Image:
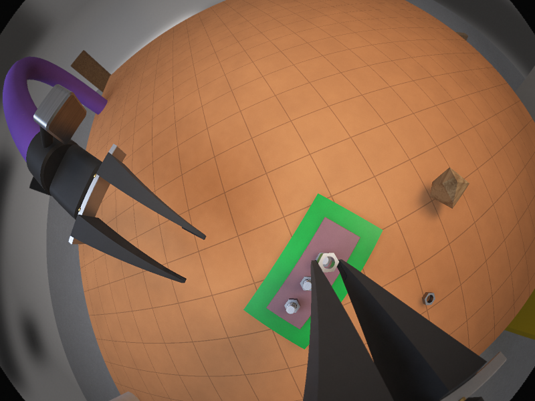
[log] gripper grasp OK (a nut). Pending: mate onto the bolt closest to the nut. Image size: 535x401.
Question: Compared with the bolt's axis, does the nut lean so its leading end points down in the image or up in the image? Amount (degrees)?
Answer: Unclear from this view: somewhere between 17° up and 13° down. I'd look again from closer, or from another side.
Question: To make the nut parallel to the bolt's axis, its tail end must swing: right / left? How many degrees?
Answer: Hard to tell from this view: probably between 28° left and 2° right. A closer look or another angle would help.
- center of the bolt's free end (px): (324, 260)
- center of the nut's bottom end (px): (325, 261)
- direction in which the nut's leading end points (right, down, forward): [0.00, 0.23, 0.97]
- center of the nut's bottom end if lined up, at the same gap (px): (325, 262)
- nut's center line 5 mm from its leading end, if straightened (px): (326, 262)
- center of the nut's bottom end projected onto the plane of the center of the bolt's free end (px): (324, 260)
